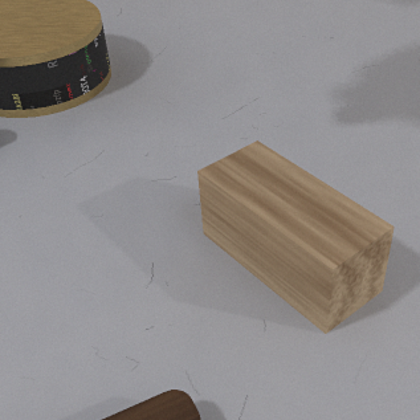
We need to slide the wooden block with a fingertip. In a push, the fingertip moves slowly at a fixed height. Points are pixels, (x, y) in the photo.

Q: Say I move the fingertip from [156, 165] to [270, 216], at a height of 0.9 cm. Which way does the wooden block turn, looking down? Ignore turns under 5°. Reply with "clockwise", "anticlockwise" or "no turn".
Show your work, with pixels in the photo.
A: In the photo, it goes mostly right.
The center of mass is at [289, 230]. Projected to the push's height, it's at [288, 245].
The push's line passes above the center of mass.
Pushing right, above the center of mass, turns it clockwise.
Answer: clockwise
